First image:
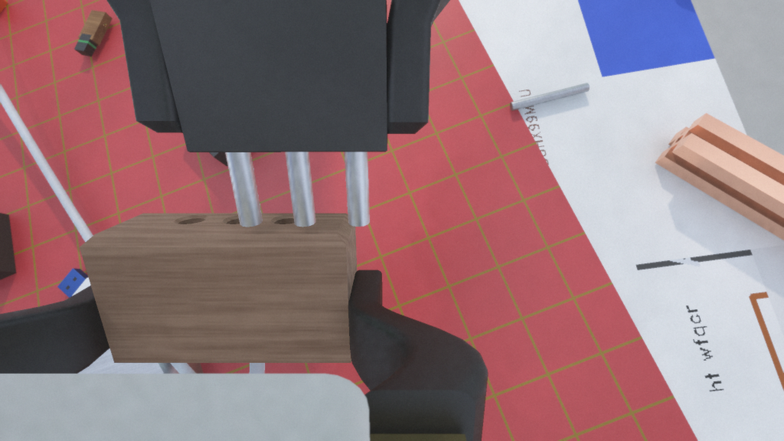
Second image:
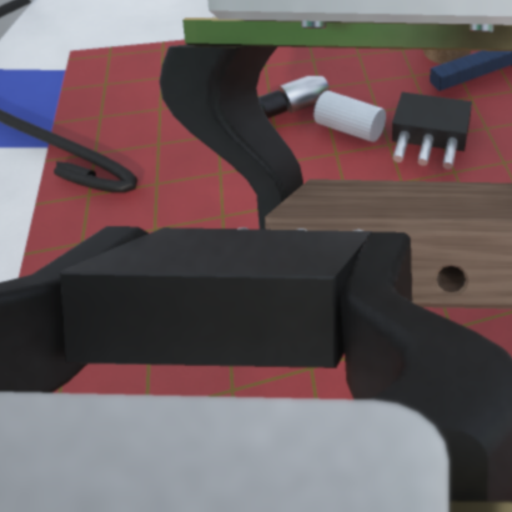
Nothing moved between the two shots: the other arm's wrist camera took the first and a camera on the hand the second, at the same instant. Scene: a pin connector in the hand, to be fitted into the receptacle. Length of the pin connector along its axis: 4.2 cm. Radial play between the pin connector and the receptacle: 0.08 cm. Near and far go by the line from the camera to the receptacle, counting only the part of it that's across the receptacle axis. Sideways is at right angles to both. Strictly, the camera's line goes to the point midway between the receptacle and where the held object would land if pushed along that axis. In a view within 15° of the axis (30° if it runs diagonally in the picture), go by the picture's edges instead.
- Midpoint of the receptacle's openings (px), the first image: [239, 219]
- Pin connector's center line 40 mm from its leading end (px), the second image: [207, 314]
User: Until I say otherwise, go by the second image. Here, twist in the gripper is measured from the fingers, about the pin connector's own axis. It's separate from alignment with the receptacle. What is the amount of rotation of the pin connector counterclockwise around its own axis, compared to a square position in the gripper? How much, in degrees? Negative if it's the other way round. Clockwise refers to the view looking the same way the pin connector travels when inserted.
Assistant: 0
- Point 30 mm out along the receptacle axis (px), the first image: [221, 92]
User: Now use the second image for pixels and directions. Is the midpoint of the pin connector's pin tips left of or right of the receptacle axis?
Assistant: Left
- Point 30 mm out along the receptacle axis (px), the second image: [365, 358]
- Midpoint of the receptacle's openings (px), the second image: [395, 279]
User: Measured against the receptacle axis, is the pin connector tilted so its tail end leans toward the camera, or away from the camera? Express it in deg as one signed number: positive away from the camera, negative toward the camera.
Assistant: -6
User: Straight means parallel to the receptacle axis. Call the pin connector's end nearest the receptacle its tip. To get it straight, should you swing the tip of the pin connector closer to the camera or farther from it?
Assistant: closer
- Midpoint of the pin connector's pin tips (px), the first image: [305, 222]
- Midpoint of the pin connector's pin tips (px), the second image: [301, 239]
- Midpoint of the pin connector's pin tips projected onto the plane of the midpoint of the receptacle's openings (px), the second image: [305, 235]
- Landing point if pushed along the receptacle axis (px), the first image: [306, 232]
